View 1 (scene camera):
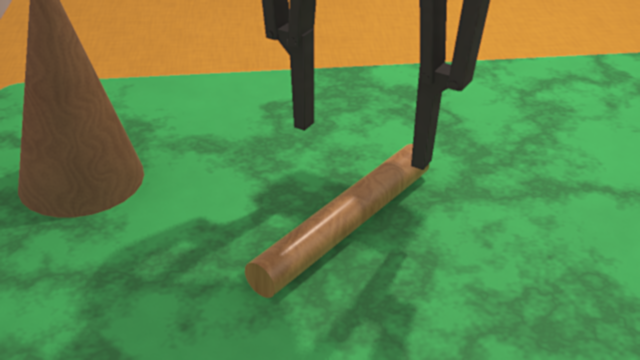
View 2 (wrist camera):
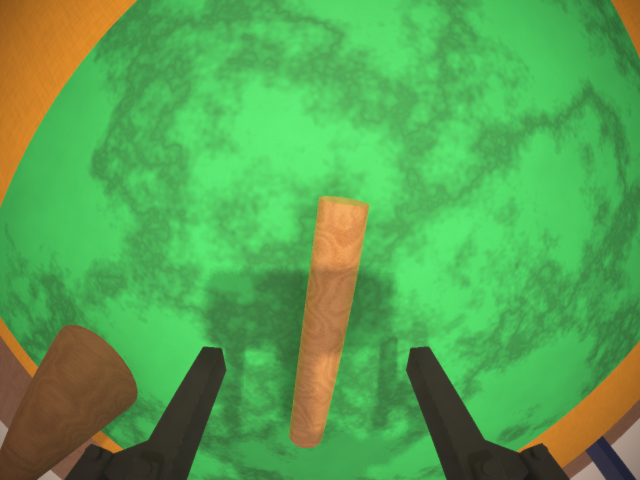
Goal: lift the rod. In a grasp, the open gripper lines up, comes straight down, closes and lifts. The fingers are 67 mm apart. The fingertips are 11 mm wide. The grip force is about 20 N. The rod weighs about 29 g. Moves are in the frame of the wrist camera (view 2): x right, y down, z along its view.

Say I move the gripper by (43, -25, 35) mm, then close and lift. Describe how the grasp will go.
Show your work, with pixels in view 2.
Open fingertips: (338, 281) and (472, 278)
Their height above the table: 6 mm
Way in: a finger hits the rod at (330, 307).
Answer: A finger hits the rod on the way in.
